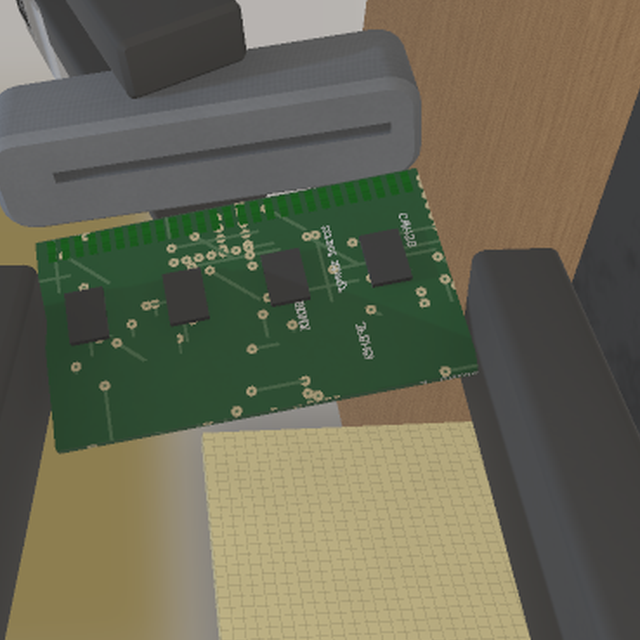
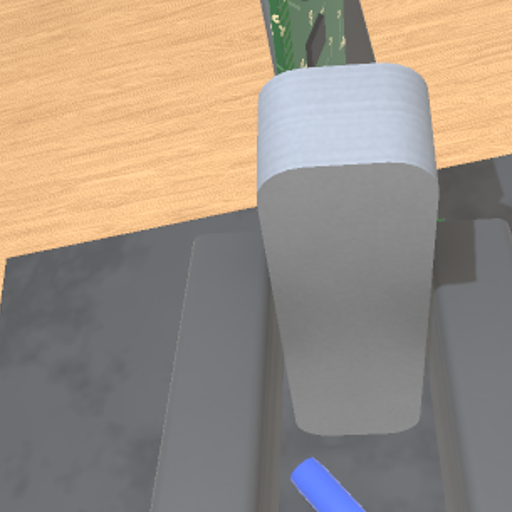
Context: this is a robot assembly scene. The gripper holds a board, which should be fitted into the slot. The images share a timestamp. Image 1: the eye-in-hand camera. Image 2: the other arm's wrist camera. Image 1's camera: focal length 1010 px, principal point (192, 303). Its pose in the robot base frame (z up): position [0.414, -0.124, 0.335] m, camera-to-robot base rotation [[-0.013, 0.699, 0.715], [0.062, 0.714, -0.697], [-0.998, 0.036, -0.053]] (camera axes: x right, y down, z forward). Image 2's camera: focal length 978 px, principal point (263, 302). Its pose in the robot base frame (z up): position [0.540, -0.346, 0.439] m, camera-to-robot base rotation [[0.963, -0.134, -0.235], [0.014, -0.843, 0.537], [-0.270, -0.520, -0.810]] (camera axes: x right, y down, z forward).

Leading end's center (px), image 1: (225, 207)
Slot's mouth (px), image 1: (220, 153)
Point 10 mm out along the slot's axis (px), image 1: (223, 191)
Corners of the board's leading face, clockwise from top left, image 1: (40, 241), (410, 168), (409, 174), (43, 246)
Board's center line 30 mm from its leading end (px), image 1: (263, 395)
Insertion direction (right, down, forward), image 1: [-0.03, -0.71, 0.70]
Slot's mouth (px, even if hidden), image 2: (341, 248)
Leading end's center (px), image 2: (288, 134)
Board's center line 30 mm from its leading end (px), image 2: (335, 18)
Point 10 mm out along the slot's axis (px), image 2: (338, 194)
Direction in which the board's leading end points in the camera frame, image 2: [-0.30, 0.79, -0.53]
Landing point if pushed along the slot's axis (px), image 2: (289, 252)
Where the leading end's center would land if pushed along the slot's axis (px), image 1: (217, 114)
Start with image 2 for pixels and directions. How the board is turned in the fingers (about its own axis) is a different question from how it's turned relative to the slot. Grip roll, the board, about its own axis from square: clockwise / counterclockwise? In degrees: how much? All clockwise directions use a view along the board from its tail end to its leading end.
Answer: Counterclockwise, 3 degrees
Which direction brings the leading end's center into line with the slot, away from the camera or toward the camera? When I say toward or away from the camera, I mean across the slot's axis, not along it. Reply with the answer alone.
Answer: Toward
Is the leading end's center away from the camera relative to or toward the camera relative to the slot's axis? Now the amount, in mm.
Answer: Away, 1 mm
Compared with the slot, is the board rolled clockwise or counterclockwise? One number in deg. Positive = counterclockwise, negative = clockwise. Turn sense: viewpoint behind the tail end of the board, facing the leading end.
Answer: -1
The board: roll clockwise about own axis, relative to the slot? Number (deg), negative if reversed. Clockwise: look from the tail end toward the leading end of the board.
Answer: 1
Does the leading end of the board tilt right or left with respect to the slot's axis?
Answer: Left
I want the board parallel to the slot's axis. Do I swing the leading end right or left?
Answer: Right
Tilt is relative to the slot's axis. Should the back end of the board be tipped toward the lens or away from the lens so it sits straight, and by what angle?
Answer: Toward the lens, 4°
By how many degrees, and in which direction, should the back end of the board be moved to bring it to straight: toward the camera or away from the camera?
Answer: 4°, toward the camera
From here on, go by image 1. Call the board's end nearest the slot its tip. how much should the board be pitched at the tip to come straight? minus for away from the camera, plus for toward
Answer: -16°
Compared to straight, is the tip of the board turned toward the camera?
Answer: Yes
